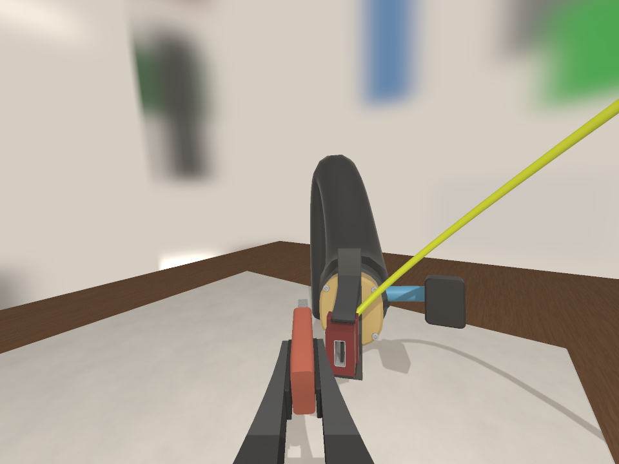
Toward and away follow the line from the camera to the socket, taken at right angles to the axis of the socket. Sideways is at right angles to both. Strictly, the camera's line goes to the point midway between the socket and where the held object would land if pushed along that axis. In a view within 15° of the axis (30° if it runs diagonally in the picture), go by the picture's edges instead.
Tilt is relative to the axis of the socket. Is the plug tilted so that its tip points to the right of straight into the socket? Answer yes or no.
no

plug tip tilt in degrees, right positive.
-18

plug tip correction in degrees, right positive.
18

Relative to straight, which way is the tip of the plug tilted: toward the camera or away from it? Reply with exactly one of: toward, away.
toward

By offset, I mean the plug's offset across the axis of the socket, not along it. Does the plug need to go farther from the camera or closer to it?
Farther from the camera, by 14.3 mm.

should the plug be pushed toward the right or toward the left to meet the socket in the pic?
toward the right

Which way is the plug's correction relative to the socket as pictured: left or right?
Right

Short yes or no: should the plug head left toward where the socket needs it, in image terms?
No
